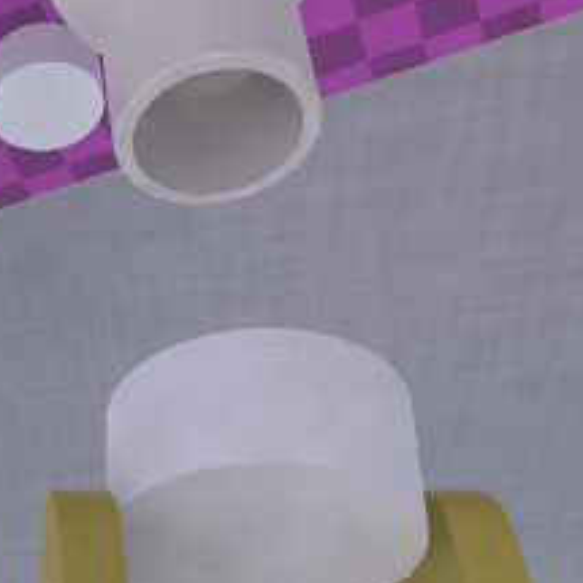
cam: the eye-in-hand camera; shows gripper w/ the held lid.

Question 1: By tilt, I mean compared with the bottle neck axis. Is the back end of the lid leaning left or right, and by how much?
Left, 5.5°

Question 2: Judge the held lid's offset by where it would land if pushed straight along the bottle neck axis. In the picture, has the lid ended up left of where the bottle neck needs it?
Yes

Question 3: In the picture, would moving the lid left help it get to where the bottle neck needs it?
No

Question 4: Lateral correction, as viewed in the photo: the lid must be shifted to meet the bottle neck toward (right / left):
Right

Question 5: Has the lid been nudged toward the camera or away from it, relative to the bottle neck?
Away from it
